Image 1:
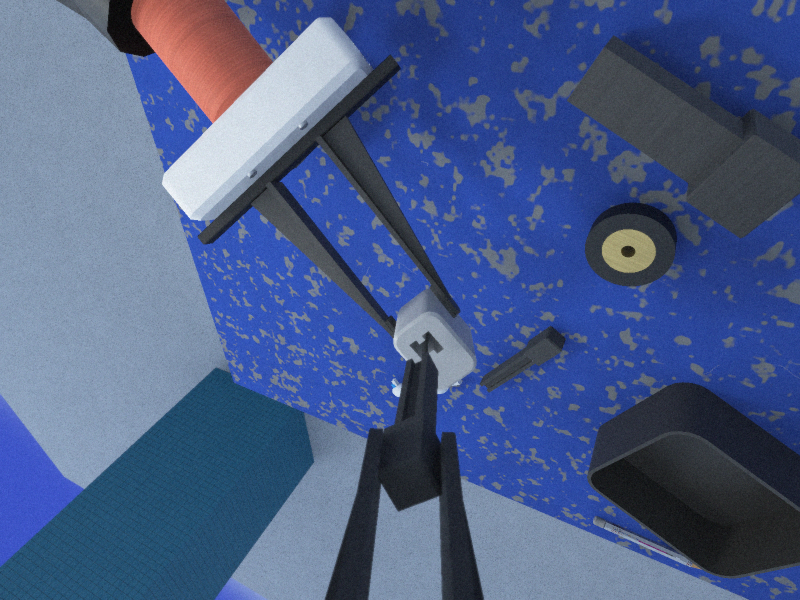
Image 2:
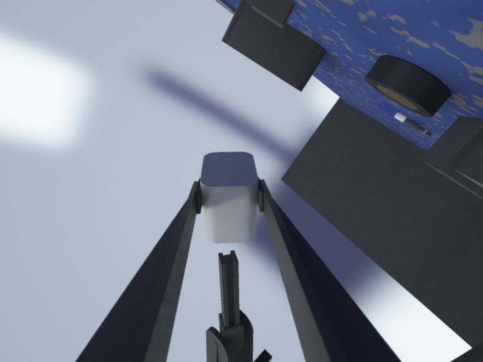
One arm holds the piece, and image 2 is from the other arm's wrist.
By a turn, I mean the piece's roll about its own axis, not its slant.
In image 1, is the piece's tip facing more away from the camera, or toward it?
away
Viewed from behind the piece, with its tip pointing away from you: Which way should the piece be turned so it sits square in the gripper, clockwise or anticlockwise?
clockwise
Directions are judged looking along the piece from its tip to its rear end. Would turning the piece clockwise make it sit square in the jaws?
no
